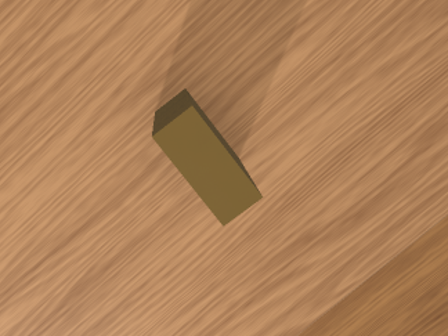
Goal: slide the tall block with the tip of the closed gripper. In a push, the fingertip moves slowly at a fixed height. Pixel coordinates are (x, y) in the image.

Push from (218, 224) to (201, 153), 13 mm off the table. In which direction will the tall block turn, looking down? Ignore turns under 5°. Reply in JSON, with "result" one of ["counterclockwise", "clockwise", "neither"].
{"result": "neither"}
